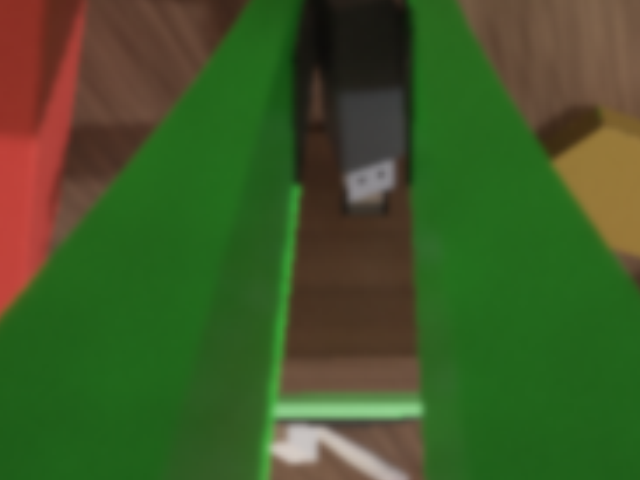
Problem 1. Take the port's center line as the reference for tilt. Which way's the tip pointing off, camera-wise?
Toward the camera.
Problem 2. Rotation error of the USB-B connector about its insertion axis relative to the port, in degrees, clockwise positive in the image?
-19
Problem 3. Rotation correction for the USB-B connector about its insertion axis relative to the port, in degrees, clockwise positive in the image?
+19
